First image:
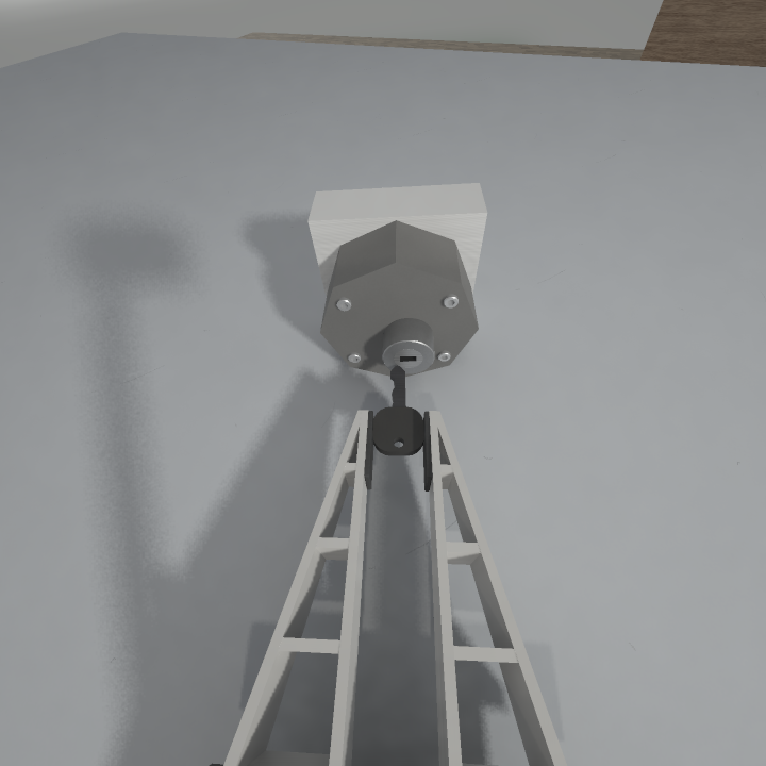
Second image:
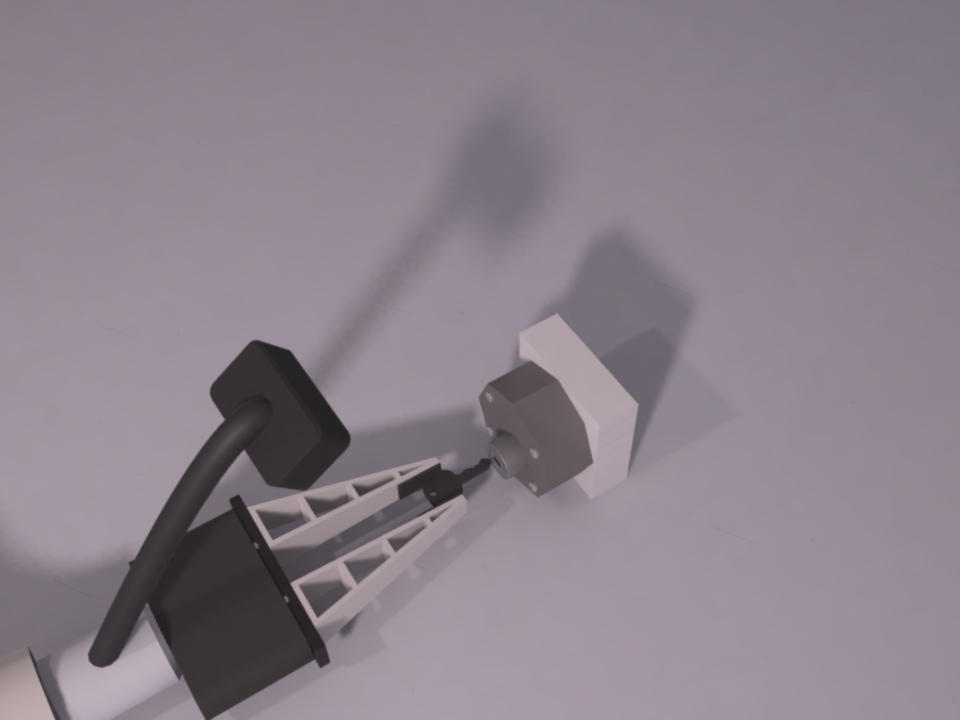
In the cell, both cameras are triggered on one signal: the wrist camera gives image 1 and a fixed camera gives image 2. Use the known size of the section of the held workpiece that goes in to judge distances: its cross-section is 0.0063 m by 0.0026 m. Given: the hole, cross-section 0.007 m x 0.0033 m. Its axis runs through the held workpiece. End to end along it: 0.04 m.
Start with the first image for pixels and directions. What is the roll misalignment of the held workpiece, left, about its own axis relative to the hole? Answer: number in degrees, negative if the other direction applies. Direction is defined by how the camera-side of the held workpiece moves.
-2

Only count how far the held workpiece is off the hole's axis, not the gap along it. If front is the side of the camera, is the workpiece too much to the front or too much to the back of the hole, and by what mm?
Too much to the back, 4.6 mm.

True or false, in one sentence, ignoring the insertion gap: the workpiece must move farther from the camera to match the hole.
False, it must not move farther from the camera.

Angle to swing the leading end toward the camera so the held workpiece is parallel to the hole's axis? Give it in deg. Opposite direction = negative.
0

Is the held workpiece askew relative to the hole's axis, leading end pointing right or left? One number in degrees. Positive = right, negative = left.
-1

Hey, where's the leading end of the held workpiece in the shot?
(397,367)

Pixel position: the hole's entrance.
(408,358)

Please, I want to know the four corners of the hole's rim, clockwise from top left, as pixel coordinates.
(400,356), (416,356), (416,361), (400,361)

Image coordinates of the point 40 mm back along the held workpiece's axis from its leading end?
(398,453)

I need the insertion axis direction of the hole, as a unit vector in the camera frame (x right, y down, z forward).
[0.03, -0.81, 0.58]

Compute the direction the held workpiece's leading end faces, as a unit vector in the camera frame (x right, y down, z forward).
[0.02, -0.82, 0.58]

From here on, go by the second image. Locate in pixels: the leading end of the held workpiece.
(490,460)

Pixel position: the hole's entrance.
(497,461)

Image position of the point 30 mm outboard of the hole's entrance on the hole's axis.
(449,488)

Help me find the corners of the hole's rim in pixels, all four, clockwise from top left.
(493,455), (500,464), (500,468), (493,458)

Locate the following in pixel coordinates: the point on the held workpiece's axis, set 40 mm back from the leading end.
(427,497)

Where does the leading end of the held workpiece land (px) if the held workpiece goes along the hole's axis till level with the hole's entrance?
(492,459)

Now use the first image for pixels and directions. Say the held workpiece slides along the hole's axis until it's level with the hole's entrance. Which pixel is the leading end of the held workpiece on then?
(397,365)

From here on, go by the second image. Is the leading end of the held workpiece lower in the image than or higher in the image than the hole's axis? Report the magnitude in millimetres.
Higher, 2.0 mm

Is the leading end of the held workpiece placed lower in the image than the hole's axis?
No
